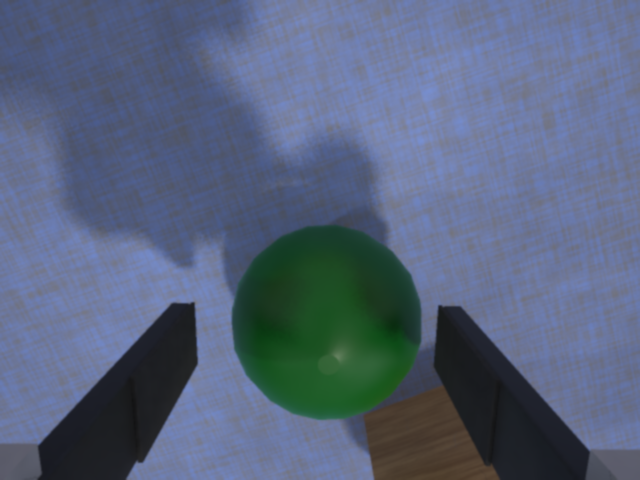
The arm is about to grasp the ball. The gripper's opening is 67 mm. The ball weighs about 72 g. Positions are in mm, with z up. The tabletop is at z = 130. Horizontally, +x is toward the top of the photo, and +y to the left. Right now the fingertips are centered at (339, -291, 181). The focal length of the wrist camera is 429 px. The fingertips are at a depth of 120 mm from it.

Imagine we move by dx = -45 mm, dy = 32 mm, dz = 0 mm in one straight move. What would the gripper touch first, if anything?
The ball

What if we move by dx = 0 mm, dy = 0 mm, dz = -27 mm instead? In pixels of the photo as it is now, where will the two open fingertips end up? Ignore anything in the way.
(218, 300) and (414, 302)

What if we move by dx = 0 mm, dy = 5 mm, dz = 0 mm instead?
(177, 334) and (416, 336)
